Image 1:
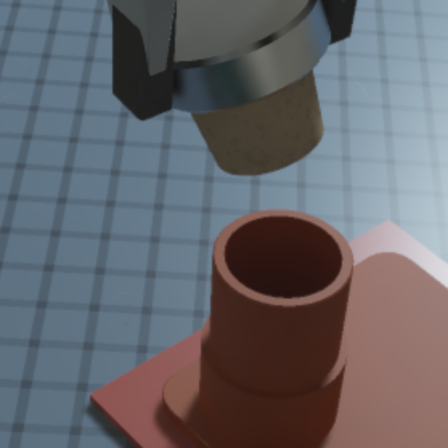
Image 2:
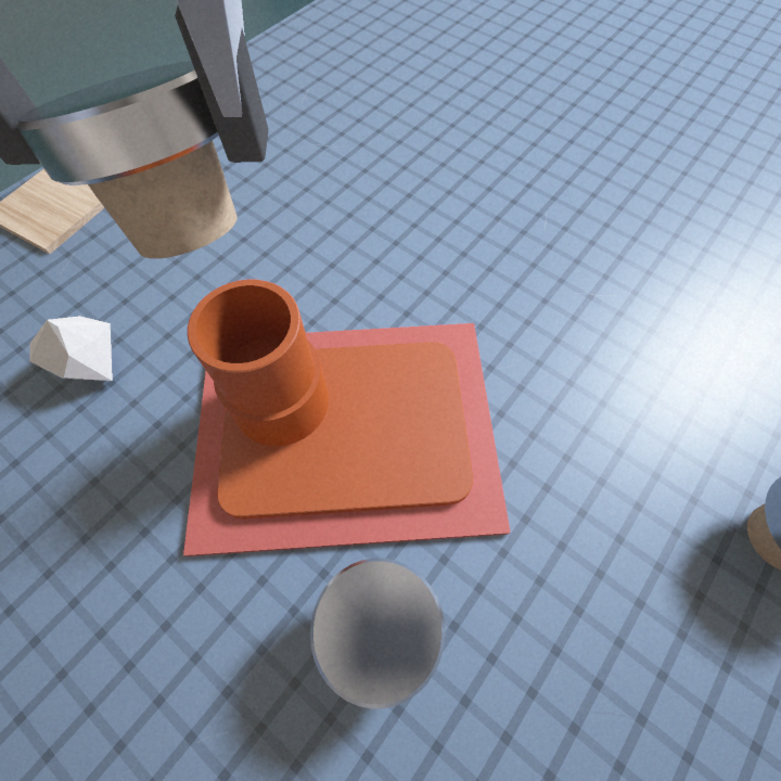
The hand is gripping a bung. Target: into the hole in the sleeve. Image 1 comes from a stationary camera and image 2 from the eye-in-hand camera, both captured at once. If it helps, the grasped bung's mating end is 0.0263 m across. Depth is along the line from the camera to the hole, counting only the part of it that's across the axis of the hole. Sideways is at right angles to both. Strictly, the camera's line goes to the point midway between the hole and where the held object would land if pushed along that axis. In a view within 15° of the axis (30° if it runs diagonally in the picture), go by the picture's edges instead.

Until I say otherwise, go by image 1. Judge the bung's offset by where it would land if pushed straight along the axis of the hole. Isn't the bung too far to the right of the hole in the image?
No

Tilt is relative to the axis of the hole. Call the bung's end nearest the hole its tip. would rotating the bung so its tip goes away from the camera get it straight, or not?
yes

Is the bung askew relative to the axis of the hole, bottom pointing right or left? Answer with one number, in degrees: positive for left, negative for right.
-21

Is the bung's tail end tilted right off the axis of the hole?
no

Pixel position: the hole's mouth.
(283, 255)

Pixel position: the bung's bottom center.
(269, 143)

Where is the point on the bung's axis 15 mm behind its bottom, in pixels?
(247, 79)

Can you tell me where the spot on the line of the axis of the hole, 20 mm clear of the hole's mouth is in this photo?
(290, 188)

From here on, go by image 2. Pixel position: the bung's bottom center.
(188, 232)

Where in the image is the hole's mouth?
(243, 322)

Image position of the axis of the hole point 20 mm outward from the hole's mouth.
(221, 276)

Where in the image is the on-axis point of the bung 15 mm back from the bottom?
(153, 165)

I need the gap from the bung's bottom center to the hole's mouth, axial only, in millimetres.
32.1

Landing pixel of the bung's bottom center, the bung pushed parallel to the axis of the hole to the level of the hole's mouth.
(229, 314)

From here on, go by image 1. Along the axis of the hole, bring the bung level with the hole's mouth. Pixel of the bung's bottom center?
(260, 255)
